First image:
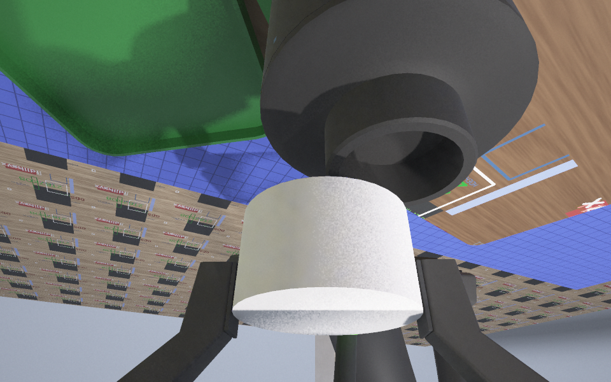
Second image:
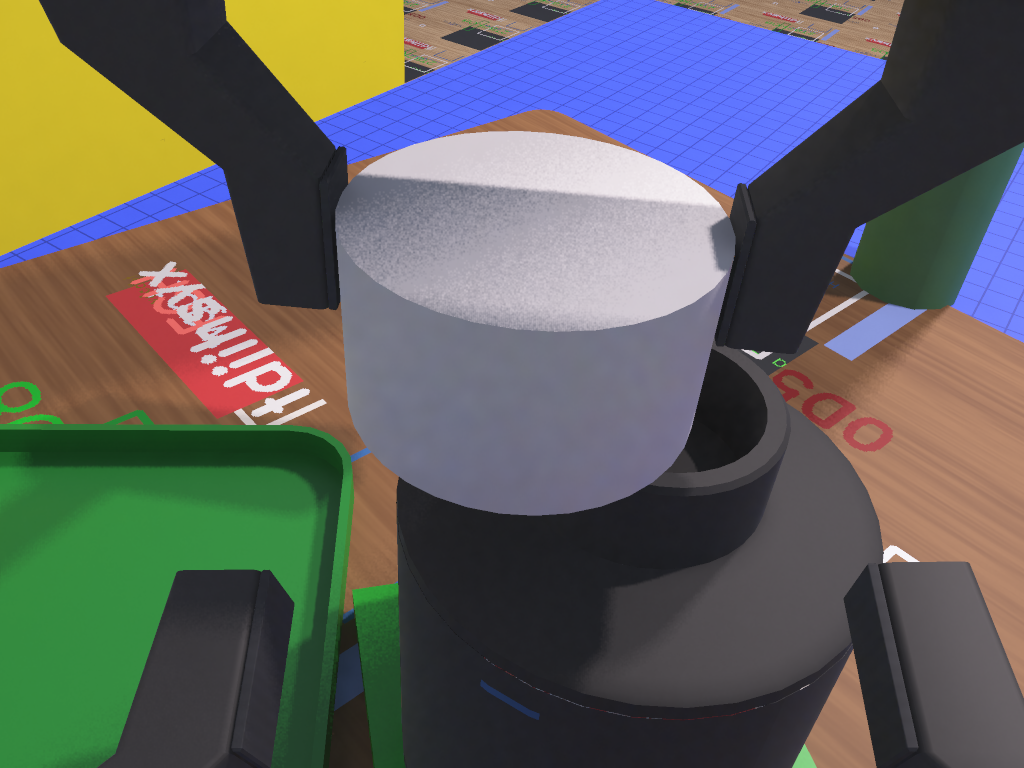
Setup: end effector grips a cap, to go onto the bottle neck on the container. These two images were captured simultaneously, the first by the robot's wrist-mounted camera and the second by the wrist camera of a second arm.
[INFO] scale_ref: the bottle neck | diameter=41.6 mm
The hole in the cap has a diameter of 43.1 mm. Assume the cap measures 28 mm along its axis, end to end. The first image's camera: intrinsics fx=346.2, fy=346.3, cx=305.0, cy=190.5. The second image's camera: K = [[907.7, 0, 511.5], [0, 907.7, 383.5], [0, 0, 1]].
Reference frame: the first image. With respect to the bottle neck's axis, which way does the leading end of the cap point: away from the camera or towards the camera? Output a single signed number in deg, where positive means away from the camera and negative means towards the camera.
0

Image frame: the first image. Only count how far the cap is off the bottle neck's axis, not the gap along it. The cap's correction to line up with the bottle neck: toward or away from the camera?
Toward

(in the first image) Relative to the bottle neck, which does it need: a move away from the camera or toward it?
toward

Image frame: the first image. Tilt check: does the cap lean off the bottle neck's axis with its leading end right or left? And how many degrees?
0°
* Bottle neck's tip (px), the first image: (399, 172)
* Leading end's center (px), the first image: (324, 222)
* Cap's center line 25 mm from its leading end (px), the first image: (326, 306)
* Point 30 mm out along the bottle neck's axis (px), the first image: (416, 275)
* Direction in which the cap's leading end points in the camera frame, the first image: [0.01, -0.84, 0.55]
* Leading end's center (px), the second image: (521, 389)
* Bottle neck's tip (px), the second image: (657, 395)
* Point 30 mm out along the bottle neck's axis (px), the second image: (694, 226)
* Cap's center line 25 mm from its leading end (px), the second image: (534, 233)
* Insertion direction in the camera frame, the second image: [-0.06, 0.77, 0.63]
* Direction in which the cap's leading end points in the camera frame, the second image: [-0.06, 0.77, 0.63]
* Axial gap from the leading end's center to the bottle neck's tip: 9 mm
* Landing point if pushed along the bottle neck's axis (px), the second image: (516, 435)
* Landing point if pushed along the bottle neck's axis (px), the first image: (324, 197)

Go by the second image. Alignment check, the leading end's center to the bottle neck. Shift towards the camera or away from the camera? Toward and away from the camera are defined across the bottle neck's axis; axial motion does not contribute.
Away
